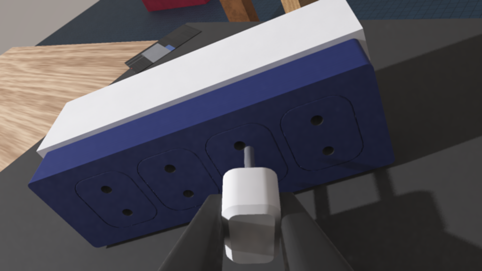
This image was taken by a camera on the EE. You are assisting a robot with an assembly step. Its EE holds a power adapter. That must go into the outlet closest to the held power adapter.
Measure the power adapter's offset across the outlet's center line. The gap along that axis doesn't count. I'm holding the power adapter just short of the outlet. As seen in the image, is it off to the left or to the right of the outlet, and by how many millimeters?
To the right, 0.9 mm

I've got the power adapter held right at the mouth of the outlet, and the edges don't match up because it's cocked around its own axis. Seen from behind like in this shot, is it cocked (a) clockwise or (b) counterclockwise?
a

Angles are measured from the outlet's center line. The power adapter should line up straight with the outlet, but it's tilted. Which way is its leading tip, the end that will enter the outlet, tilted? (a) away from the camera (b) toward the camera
b

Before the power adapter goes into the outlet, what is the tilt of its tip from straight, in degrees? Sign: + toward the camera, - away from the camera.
+3°

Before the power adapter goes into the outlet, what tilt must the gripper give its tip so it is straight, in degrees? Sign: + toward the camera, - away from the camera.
-3°
